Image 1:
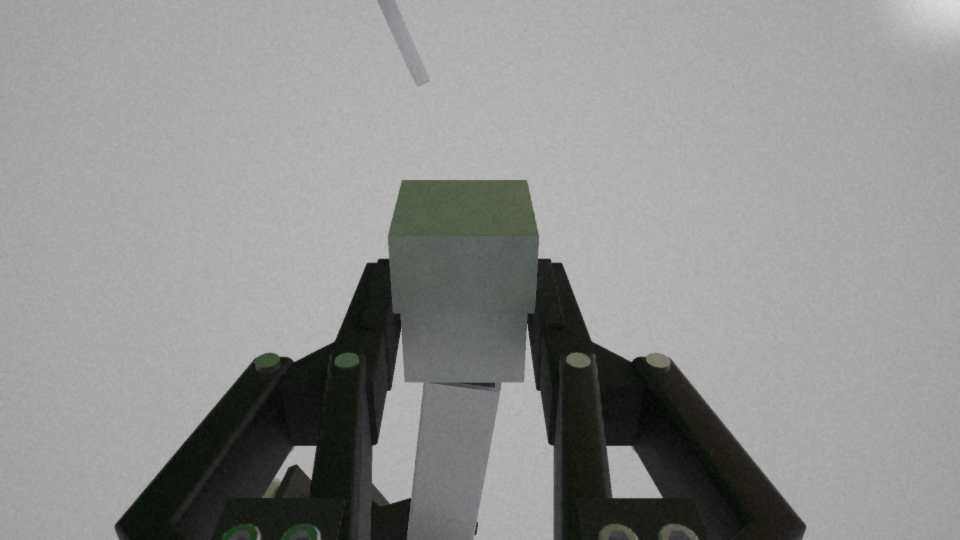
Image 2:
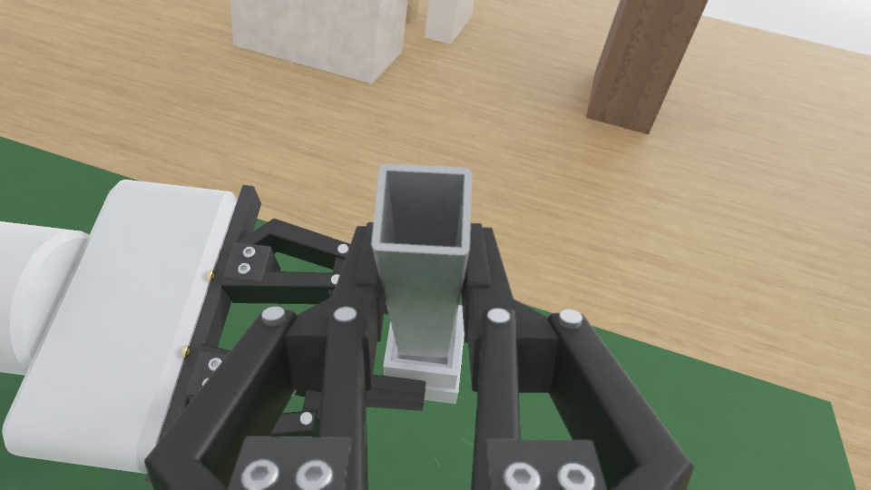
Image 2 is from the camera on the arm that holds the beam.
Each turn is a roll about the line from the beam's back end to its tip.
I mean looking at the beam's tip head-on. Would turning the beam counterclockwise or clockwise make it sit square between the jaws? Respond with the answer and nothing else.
Clockwise

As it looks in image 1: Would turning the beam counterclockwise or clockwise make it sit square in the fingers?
Clockwise

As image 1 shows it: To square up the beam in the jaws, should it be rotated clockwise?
Yes
